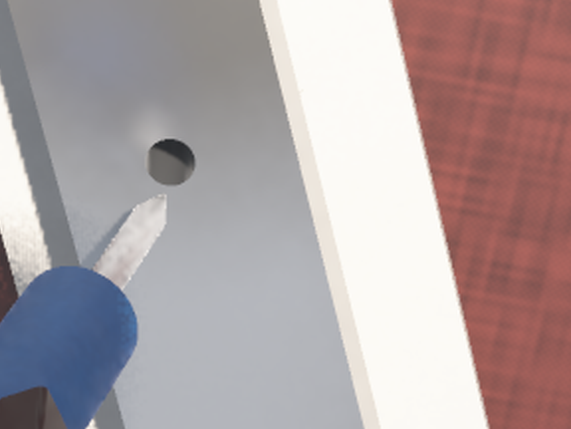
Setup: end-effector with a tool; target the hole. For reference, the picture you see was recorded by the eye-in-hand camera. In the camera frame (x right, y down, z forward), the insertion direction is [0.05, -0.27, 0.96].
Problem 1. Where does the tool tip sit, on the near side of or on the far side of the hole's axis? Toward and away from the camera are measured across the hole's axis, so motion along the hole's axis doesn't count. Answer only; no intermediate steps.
Far side
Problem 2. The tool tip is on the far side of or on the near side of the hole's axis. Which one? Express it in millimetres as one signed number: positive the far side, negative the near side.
2.6
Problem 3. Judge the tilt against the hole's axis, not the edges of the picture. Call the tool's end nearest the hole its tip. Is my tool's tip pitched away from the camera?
No.
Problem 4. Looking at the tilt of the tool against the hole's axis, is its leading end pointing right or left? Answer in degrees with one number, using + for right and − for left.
12.4
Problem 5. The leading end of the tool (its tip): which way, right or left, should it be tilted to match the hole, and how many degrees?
Left, 12.4°
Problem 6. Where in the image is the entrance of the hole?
(170, 162)
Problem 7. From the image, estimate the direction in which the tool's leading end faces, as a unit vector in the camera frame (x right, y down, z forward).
[0.28, -0.33, 0.90]
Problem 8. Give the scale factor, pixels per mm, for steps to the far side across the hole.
10.3
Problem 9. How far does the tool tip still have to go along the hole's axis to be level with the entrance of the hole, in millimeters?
1.7 mm
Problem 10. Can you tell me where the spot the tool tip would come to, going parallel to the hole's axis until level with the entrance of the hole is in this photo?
(165, 188)
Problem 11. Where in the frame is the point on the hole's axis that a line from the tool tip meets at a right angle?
(169, 169)
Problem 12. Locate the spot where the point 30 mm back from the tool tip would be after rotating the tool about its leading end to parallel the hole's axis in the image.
(136, 345)
